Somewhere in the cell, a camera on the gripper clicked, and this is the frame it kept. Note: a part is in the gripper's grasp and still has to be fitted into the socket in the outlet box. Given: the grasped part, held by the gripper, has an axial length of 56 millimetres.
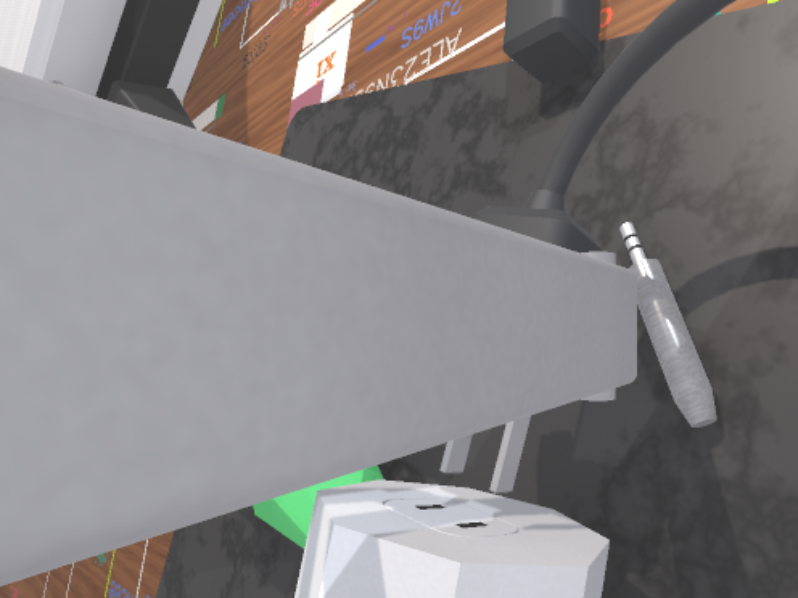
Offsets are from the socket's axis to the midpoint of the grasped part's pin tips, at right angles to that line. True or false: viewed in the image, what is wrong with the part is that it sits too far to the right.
True

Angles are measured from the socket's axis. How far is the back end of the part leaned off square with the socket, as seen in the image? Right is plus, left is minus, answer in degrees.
4°
